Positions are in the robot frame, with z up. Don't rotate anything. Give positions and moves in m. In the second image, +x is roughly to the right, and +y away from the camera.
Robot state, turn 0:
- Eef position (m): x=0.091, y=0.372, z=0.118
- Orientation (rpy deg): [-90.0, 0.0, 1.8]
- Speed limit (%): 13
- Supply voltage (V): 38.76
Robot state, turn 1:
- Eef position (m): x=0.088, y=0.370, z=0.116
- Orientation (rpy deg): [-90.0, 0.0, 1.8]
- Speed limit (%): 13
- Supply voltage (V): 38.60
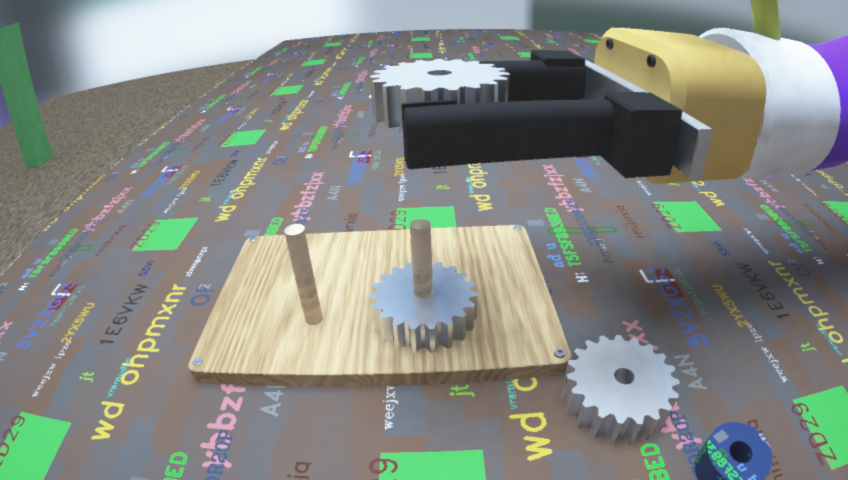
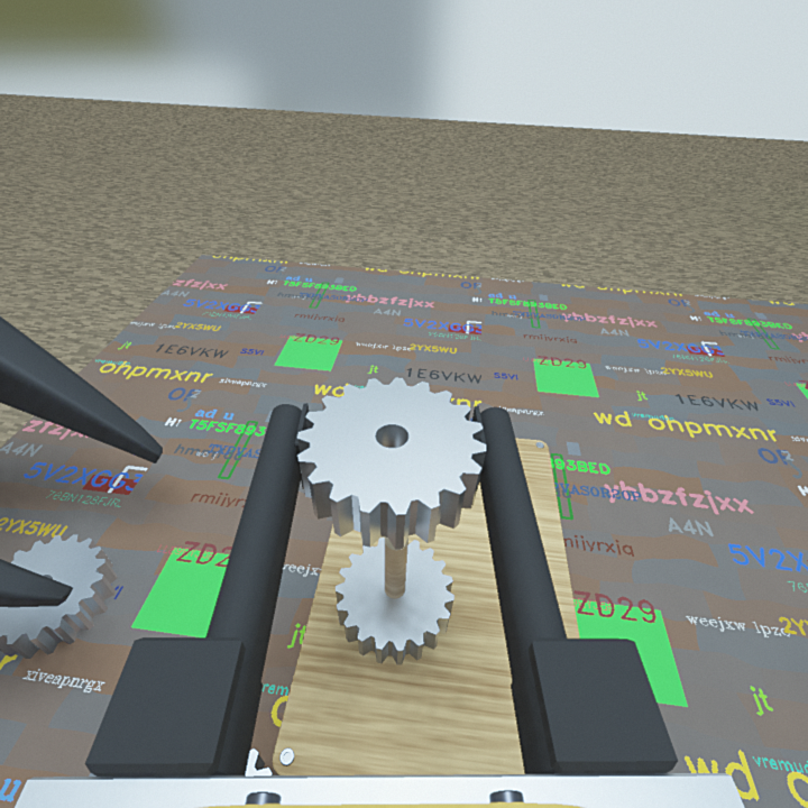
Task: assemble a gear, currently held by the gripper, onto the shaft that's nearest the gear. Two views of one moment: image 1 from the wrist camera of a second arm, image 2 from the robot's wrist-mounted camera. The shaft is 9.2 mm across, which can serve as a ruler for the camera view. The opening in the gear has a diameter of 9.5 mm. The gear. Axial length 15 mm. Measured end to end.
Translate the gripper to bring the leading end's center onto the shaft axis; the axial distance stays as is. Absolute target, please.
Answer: x=0.090, y=0.379, z=0.116
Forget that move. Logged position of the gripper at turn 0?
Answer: x=0.091, y=0.372, z=0.118
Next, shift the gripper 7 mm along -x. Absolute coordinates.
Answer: x=0.081, y=0.370, z=0.116
